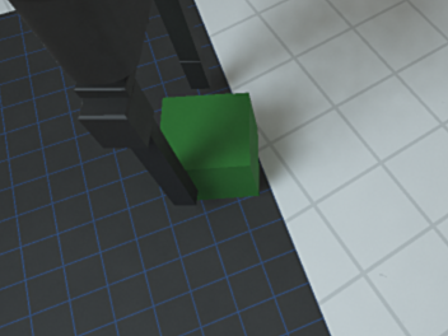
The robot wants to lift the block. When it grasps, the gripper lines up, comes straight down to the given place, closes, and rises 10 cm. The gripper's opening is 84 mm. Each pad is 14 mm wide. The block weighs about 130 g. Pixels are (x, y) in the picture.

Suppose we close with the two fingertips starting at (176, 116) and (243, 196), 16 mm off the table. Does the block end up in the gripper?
Yes.
